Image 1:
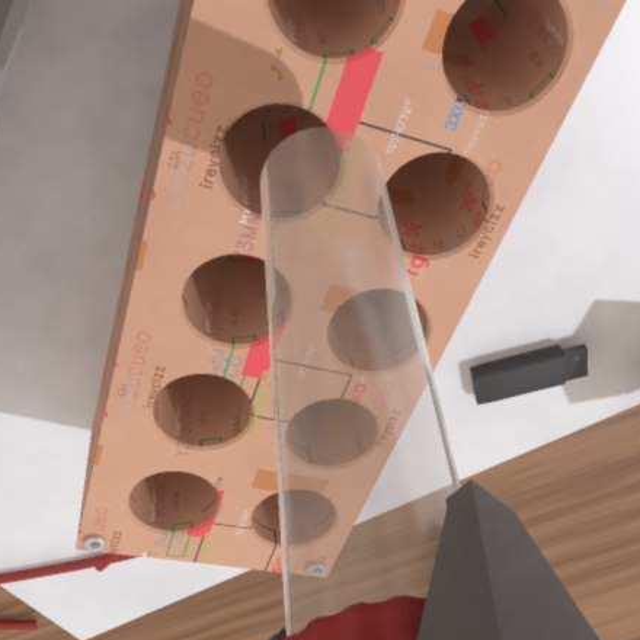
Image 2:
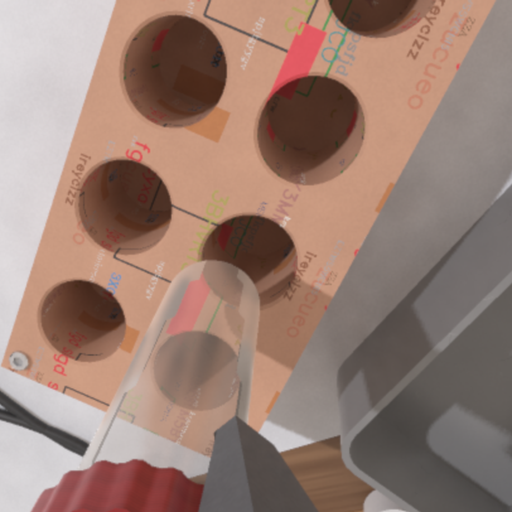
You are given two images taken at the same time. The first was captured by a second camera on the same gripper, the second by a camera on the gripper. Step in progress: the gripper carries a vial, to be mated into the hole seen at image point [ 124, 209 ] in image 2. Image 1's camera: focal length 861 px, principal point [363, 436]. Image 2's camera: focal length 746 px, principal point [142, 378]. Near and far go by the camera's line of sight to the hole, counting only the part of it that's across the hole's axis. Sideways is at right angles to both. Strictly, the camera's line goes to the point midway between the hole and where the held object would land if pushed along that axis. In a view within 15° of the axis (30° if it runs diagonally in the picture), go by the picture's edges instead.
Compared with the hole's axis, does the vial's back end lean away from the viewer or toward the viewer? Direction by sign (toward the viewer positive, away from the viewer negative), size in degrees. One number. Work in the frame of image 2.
+3
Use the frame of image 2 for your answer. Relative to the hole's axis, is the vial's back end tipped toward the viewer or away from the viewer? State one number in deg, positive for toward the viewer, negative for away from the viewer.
+3
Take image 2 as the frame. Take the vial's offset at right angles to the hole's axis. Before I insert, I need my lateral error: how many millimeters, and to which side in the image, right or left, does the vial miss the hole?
34.9 mm, right
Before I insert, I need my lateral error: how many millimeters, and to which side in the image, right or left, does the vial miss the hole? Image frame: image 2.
34.9 mm, right
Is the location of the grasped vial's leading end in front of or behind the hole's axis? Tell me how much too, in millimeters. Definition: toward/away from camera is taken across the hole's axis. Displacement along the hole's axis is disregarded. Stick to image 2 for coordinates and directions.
Behind, 3.7 mm
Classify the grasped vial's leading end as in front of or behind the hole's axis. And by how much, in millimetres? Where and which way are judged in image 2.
Behind, 3.7 mm
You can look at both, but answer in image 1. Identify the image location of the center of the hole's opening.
[434, 207]
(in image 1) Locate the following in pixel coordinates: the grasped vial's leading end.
[322, 182]
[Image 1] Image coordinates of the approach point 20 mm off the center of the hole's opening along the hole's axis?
[451, 251]
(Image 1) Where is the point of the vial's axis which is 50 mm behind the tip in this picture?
[345, 336]
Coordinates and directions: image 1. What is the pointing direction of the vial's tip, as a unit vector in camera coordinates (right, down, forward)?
[-0.11, -0.72, 0.68]
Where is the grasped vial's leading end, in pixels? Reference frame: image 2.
[212, 305]
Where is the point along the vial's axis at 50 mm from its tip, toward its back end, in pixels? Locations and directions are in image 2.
[190, 379]
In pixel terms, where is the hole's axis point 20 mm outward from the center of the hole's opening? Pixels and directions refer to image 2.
[107, 227]
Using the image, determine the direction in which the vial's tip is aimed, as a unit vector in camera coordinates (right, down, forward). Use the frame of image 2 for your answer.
[0.18, -0.40, 0.90]
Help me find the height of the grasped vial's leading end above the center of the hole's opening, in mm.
20.9 mm
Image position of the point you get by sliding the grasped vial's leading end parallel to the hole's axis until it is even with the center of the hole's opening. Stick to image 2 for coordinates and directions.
[220, 280]
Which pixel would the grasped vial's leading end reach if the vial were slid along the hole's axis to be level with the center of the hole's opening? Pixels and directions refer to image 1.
[312, 138]
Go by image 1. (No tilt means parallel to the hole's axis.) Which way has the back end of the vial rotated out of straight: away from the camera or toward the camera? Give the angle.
Away from the camera, 2°
